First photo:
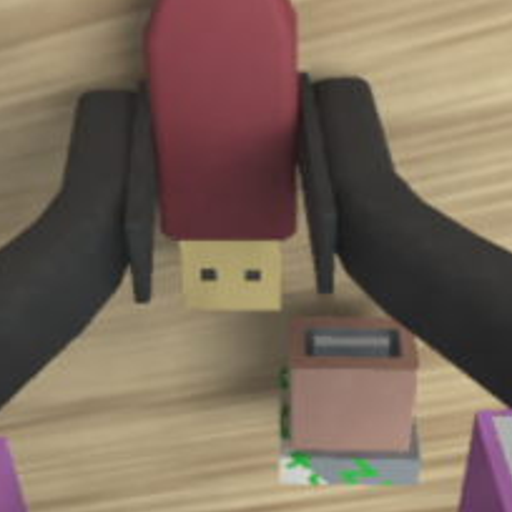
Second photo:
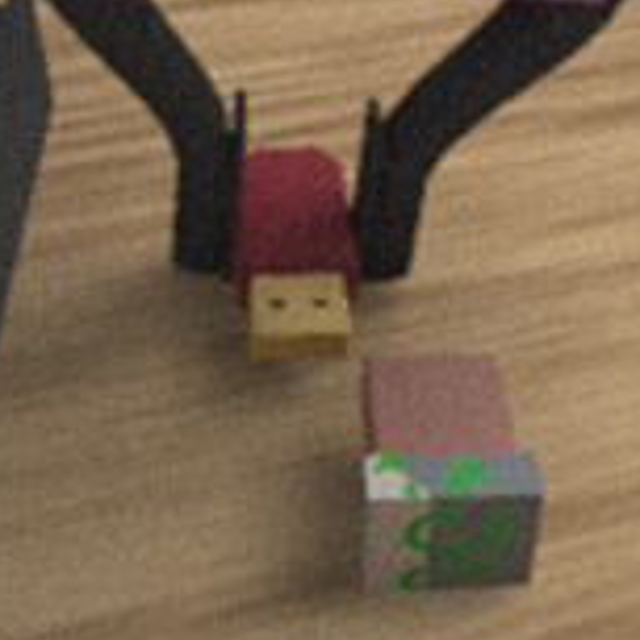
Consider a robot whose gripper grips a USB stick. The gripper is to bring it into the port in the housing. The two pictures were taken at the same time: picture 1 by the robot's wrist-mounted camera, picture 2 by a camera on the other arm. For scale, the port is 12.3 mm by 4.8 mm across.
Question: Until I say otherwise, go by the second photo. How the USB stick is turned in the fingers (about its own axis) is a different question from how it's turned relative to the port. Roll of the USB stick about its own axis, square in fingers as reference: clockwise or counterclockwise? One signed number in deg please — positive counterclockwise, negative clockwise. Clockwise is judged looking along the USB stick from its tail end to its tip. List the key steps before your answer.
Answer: Across its tip, its midline runs from (252, 347) to (349, 345)
Square in the fingers, that would run from (252, 344) to (349, 348)
So it's rolled about 5° clockwise
=> -5
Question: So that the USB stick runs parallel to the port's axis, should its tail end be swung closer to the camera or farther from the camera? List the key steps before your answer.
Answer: Tip at (301, 346)
30 mm back along its center line: (291, 212)
If it were straight, that would be at (291, 196)
The difference has a component of 15.3 px farther from the camera
At about 5.57 px/mm, that's 15.3 / 5.57 = 2.7 mm
Its tail end leans asin(2.7 / 30) = 5° that way, so its tip points closer to the camera
=> Closer
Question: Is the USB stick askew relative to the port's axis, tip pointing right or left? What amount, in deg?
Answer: Right, 1 deg
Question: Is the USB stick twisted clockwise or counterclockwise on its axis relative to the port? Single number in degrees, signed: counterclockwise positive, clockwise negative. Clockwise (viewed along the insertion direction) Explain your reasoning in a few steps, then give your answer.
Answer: Across its tip, its midline runs from (252, 347) to (349, 345)
Matched to the port, that would run from (252, 347) to (349, 345)
So it's rolled about 0°
=> 0
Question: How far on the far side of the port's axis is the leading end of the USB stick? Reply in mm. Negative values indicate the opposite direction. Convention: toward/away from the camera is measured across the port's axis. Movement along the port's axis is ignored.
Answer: -1.2
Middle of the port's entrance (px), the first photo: (352, 342)
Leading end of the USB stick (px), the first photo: (233, 298)
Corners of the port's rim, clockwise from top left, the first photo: (304, 327), (398, 328), (402, 357), (304, 356)
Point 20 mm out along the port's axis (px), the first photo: (359, 225)
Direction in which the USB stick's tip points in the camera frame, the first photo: [0.03, 0.86, 0.51]
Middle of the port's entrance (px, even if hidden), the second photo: (429, 380)
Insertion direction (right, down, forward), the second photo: [0.09, 0.55, -0.83]
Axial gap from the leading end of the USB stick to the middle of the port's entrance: 7.0 mm
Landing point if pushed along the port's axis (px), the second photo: (303, 387)
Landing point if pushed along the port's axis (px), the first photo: (235, 336)
